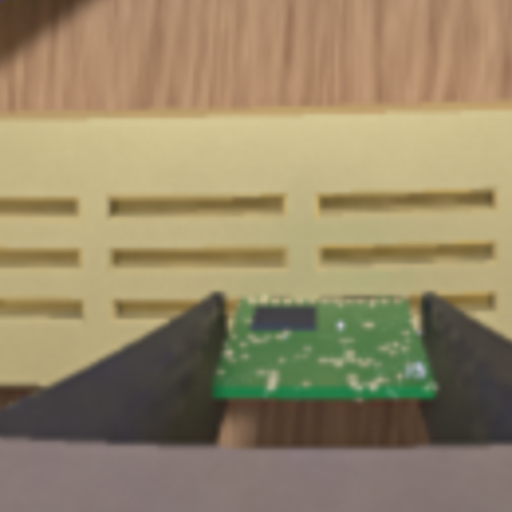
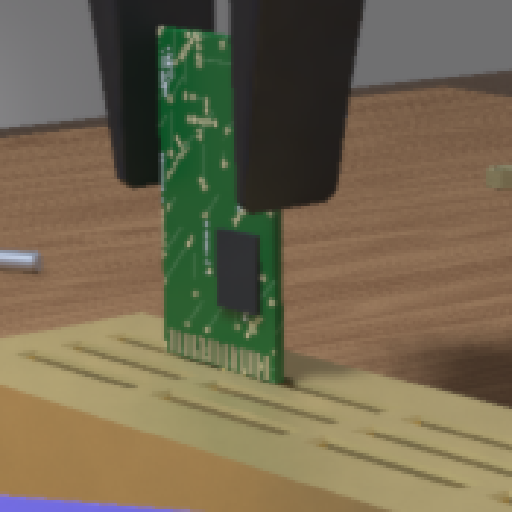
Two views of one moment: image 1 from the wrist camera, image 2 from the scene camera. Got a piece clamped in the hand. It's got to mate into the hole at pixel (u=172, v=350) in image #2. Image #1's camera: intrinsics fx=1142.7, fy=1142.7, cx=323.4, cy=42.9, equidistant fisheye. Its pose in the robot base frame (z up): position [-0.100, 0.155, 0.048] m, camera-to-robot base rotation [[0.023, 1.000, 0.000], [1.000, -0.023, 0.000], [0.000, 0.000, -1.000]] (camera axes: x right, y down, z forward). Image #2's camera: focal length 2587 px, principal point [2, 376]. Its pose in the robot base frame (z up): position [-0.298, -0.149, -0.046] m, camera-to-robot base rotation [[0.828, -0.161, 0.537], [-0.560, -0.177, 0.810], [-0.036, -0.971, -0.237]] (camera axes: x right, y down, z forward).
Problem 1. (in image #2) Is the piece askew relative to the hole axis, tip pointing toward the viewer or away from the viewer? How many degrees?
0 deg
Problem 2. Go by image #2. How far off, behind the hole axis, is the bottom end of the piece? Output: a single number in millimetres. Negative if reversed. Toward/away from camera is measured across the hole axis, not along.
-12
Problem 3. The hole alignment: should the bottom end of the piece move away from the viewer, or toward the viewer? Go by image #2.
Away
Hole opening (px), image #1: [408, 307]
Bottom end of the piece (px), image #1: [323, 302]
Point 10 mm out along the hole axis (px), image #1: [413, 321]
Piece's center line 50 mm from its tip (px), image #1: [323, 391]
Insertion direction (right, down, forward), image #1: [0.00, 0.00, 1.00]
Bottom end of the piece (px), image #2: [222, 366]
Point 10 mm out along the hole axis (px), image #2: [170, 288]
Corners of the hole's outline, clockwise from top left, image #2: [109, 337], [124, 334], [238, 365], [222, 368]
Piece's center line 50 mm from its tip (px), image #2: [217, 38]
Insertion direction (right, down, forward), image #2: [0.04, 0.97, 0.24]
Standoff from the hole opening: 0 mm
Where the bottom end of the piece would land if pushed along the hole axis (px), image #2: [222, 367]
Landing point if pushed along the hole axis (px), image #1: [323, 302]
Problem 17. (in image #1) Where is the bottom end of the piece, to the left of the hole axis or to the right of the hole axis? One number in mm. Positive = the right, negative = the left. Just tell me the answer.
-14
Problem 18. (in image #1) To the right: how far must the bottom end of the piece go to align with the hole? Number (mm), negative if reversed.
14
